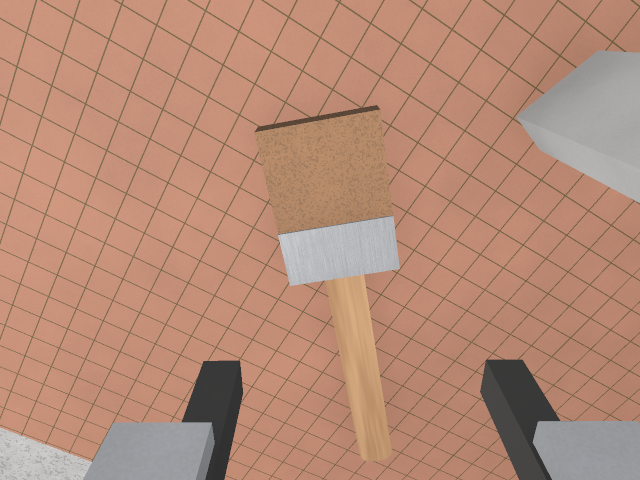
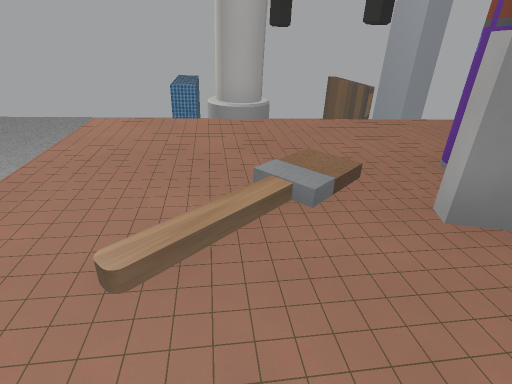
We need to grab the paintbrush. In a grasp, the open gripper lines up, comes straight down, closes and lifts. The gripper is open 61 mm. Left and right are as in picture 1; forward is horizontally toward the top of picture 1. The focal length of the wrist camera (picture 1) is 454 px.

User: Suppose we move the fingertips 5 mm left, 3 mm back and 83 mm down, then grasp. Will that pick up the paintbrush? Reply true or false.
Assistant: false

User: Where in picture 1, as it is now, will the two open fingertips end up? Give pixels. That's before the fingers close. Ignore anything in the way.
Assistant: [262, 246] and [405, 245]

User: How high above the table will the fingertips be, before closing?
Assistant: 20 mm

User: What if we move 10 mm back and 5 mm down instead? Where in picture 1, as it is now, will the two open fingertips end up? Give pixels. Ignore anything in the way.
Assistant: [248, 389] and [469, 389]

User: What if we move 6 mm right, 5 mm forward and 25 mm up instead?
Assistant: [249, 438] and [554, 438]
